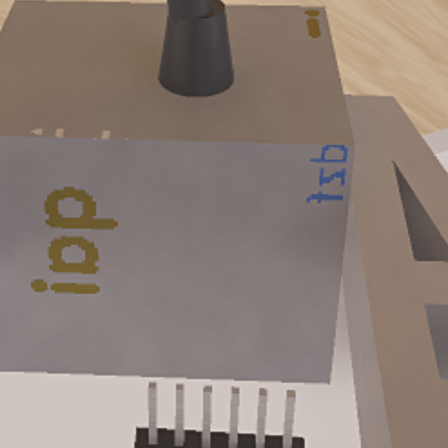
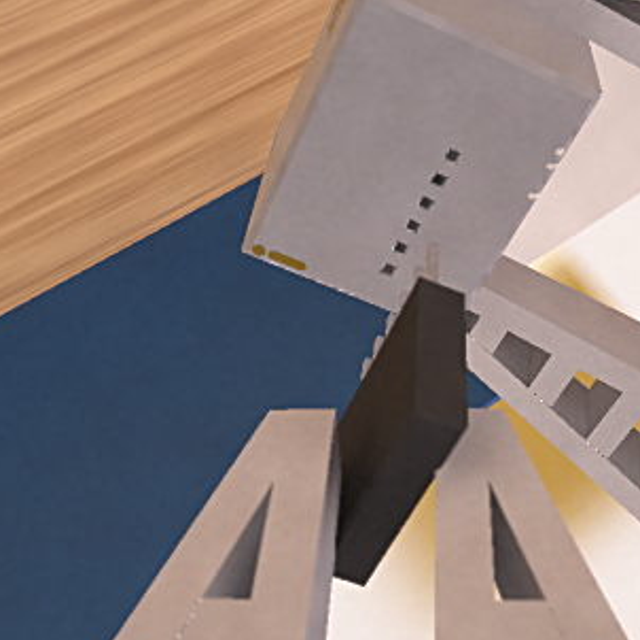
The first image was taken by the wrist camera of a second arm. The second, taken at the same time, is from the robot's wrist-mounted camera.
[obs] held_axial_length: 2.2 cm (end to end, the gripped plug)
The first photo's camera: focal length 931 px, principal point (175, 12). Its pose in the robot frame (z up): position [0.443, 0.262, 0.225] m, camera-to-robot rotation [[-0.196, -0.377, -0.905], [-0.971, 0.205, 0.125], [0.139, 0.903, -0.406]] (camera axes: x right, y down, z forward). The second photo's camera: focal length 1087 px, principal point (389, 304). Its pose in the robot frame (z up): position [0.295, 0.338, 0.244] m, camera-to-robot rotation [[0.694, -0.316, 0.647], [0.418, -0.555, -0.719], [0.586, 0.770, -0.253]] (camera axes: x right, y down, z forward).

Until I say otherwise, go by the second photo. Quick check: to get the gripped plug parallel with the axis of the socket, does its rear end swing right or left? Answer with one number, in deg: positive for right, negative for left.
-0.4
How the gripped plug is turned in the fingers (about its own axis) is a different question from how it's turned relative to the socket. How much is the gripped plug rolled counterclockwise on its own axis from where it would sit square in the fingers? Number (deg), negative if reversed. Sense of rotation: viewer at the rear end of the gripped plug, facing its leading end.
-25.6
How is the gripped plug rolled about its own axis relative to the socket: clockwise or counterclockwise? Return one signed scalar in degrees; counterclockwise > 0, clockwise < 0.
1.2
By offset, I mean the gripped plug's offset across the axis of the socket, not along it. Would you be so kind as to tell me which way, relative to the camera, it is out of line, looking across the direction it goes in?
Away from the camera
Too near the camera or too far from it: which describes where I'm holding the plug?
Too far from it.
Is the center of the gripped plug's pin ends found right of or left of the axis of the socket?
Left
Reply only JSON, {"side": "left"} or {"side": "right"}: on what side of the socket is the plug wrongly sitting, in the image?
{"side": "left"}
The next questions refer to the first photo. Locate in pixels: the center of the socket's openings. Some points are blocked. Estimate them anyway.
(193, 306)
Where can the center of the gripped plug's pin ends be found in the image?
(221, 389)
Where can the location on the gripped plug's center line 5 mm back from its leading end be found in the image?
(220, 427)
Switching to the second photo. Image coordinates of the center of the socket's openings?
(419, 215)
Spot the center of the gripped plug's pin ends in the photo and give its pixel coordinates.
(399, 305)
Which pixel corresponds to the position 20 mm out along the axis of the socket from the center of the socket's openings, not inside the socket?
(412, 360)
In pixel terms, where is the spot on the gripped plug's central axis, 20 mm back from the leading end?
(389, 485)
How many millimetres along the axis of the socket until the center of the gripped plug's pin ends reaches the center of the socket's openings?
10 mm
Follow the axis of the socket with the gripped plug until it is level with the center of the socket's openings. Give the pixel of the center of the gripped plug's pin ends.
(404, 237)
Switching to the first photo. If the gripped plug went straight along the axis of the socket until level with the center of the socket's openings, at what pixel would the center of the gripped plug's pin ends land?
(224, 305)
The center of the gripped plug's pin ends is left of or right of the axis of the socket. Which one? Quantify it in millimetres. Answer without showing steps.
Right, 3 mm
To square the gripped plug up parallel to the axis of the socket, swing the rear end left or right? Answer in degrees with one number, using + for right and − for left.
0.3
